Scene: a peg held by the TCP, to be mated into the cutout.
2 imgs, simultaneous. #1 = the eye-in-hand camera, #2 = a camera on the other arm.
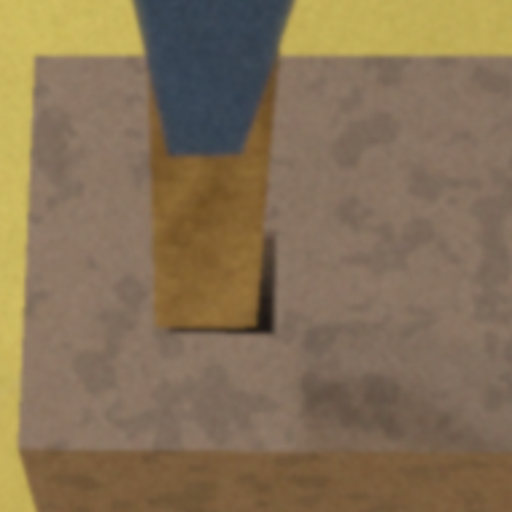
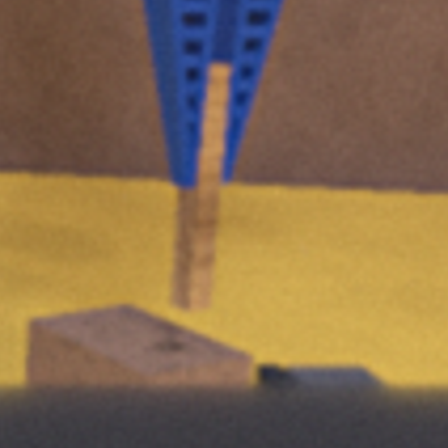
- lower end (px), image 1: (204, 281)
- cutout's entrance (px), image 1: (223, 282)
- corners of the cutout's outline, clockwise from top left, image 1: (171, 234), (276, 234), (276, 331), (169, 331)
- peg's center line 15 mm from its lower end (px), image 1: (207, 174)
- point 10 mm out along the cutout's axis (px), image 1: (222, 219)
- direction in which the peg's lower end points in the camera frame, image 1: [0.01, 0.26, 0.96]
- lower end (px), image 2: (190, 306)
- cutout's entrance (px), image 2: (169, 345)
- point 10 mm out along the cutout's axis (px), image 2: (172, 306)
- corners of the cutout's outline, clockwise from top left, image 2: (146, 342), (171, 338), (192, 347), (167, 352)
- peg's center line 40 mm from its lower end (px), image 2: (202, 143)
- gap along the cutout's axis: 10 mm
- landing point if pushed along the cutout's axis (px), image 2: (186, 344)
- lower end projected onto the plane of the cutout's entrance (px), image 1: (205, 338)
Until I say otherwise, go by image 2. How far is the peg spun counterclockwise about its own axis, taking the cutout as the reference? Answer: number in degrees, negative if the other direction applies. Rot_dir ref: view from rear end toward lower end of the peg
2
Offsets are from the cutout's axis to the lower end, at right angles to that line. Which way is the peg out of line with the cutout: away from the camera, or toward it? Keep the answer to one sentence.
It is out of line away from the camera.
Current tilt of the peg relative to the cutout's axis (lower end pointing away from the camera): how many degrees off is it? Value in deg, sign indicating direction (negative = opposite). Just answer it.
-1
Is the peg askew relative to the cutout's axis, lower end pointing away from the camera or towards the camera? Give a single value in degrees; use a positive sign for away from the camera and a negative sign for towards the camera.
-1
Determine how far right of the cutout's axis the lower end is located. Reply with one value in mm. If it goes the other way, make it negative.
4
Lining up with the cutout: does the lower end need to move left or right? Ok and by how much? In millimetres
left, 4 mm
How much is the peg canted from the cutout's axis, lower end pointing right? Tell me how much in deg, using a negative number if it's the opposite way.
1
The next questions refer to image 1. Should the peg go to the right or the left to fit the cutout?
It should go to the right.
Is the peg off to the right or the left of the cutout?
It's off to the left.
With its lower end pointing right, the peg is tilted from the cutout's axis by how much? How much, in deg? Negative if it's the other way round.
-1
